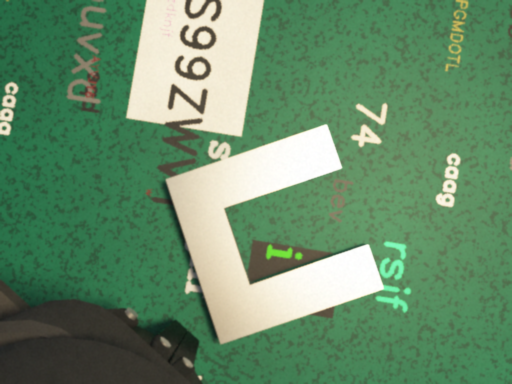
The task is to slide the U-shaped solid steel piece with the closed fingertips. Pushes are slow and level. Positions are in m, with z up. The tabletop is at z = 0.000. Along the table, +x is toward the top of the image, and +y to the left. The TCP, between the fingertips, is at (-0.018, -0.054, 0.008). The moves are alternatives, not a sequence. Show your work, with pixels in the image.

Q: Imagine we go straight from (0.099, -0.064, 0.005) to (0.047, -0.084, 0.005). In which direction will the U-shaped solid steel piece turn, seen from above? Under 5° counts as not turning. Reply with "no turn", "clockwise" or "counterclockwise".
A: Center of mass: (262, 237)
Path: (200, 72) to (246, 191)
Looking along the push, its line passes 0.001 m left of the center of mass.
That leaves almost no lever to turn it.
Answer: no turn

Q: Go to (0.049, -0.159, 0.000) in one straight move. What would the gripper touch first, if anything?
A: Path of the gripper's tip: (174, 344) to (415, 187)
Height above the table: 0.008 m to 0.000 m
After 0.009 m, a finger hits the U-shaped solid steel piece at (217, 332).
Answer: The U-shaped solid steel piece

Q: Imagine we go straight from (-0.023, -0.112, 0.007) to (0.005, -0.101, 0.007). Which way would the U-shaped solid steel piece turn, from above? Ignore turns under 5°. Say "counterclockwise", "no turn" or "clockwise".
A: Center of mass: (262, 237)
Path: (312, 357) to (285, 289)
Looking along the push, its line passes 0.001 m right of the center of mass.
That leaves almost no lever to turn it.
Answer: no turn

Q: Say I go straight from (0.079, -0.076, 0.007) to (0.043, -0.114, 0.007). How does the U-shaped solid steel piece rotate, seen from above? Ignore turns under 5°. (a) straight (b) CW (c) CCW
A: Center of mass: (262, 237)
Path: (228, 117) to (315, 201)
Looking along the push, its line passes 0.027 m left of the center of mass.
Pushing on the left turns it clockwise.
Answer: b

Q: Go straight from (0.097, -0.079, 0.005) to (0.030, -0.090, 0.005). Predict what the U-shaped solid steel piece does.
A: Center of mass: (262, 237)
Path: (234, 77) to (259, 229)
Looking along the push, its line passes 0.001 m right of the center of mass.
That leaves almost no lever to turn it.
Answer: It slides along with almost no turn.

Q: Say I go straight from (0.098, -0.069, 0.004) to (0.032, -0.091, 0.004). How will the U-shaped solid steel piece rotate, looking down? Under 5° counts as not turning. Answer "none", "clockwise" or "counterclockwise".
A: Center of mass: (262, 237)
Path: (210, 76) to (262, 226)
Looking along the push, its line passes 0.001 m left of the center of mass.
That leaves almost no lever to turn it.
Answer: none

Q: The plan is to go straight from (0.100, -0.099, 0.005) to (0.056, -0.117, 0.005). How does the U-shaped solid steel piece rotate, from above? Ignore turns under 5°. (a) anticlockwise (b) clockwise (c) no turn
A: Center of mass: (262, 237)
Path: (280, 71) to (320, 170)
Looking along the push, its line passes 0.034 m left of the center of mass.
Pushing on the left turns it clockwise.
Answer: b
